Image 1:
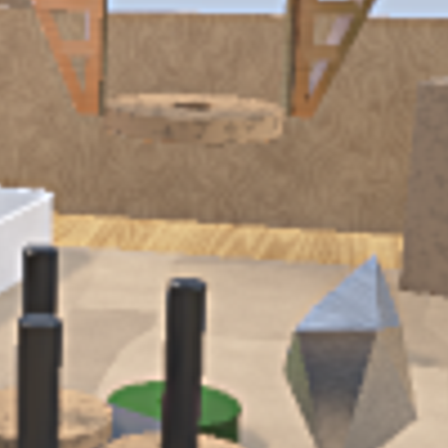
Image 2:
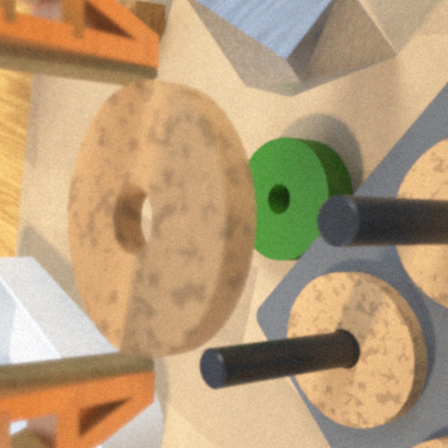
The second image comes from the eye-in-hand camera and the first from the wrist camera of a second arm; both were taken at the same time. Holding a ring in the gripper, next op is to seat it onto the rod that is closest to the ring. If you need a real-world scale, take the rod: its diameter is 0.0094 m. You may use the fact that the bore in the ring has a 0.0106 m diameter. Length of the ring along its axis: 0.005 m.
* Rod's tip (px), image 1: (187, 281)
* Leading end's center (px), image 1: (192, 129)
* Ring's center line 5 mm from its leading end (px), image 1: (193, 107)
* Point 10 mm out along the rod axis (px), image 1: (189, 239)
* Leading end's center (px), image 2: (160, 219)
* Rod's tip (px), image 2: (335, 220)
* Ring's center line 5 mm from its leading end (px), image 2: (134, 218)
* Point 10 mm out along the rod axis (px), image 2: (295, 220)
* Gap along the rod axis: 35.4 mm
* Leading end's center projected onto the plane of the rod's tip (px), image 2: (318, 221)
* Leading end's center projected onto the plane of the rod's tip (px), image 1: (185, 277)
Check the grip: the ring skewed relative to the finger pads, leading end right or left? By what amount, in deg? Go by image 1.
Unclear from this view: probably between 12° left and 32° right. A closer look or another angle would help.
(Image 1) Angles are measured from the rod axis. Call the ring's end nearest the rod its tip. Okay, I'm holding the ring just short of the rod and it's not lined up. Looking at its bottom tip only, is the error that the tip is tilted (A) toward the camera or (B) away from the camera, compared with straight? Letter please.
B
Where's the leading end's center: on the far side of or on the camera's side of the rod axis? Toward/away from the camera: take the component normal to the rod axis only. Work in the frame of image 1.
Far side
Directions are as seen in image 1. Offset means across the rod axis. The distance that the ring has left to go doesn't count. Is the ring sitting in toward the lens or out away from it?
out
